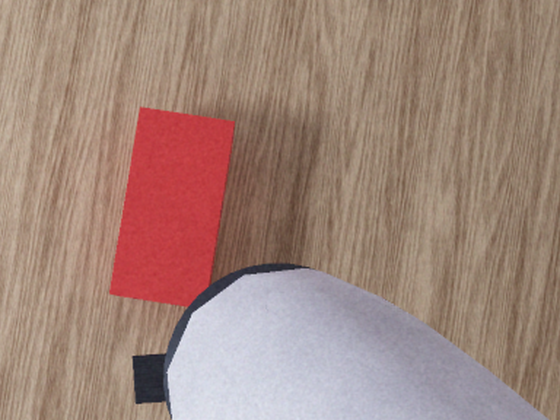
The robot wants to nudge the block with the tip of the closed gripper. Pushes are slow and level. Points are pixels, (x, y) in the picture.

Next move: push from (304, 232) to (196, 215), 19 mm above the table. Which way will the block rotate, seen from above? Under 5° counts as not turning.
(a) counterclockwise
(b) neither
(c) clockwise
b
